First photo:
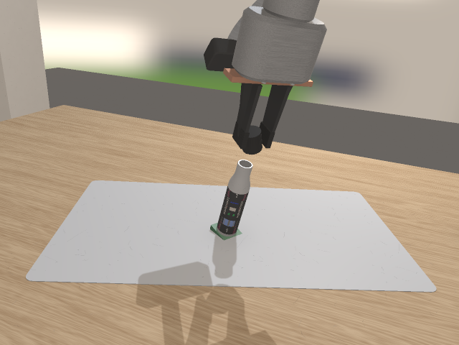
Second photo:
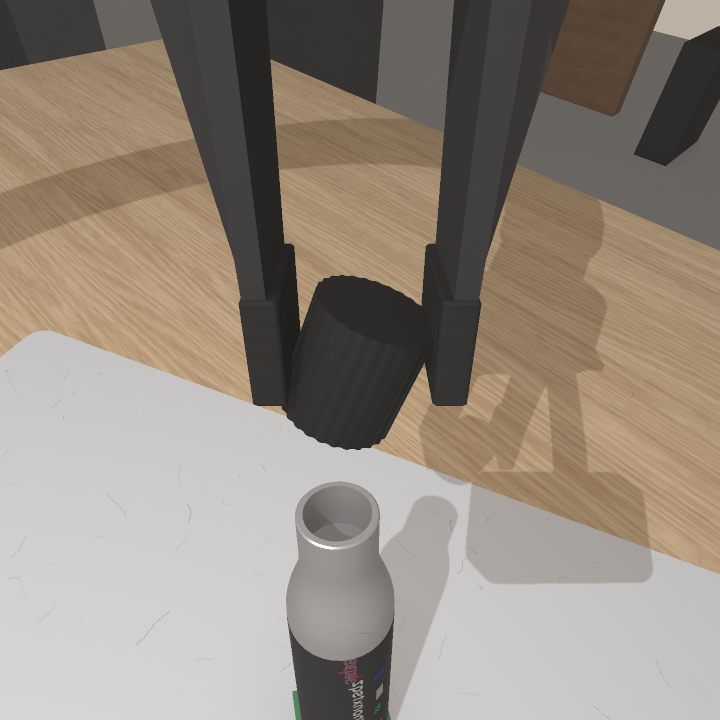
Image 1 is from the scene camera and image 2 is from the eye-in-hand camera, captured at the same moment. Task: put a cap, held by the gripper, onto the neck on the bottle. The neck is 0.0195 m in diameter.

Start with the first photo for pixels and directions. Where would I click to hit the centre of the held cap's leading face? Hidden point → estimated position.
[252, 148]
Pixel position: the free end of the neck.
[245, 163]
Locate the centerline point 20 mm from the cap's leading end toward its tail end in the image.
[251, 134]
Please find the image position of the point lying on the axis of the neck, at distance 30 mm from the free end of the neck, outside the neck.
[251, 143]
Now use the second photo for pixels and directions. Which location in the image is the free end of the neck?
[337, 512]
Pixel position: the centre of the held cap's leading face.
[335, 407]
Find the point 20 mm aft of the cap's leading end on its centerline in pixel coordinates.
[369, 329]
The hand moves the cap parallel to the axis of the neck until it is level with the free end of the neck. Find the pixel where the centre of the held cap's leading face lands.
[338, 494]
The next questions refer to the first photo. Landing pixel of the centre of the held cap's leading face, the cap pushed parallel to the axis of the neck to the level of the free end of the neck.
[247, 166]
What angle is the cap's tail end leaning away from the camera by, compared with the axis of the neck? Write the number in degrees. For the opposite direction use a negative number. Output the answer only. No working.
-11
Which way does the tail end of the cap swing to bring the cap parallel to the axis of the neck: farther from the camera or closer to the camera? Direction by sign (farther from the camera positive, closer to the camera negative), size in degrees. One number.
11
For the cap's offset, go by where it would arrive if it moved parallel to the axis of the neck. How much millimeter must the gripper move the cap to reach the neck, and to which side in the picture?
2.8 mm to the left
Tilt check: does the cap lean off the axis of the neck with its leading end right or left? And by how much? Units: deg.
right, 17°
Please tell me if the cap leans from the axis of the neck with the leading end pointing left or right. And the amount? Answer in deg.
right, 17°
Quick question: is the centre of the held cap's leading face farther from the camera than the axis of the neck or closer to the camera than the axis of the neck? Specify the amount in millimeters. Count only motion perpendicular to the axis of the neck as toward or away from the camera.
closer, 4.5 mm
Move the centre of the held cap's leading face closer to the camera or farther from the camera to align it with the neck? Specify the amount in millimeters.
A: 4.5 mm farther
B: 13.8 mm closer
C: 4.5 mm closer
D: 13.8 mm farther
A
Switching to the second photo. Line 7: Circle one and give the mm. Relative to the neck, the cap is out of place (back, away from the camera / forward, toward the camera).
Back, away from the camera, 5.2 mm
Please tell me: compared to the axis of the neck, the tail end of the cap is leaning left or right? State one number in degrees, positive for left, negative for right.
-20
